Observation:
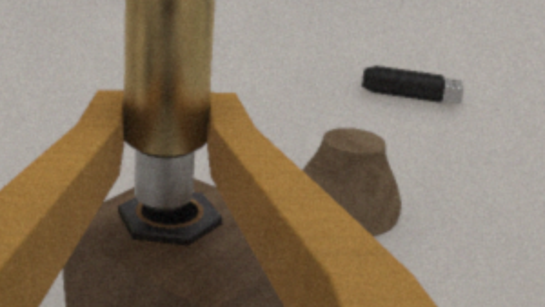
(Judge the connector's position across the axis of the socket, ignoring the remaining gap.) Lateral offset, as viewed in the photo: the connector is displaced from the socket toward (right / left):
Left
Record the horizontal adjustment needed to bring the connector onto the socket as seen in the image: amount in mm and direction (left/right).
1.3 mm right
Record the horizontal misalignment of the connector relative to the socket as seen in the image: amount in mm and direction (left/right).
1.3 mm left
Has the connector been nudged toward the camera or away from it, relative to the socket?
Toward it
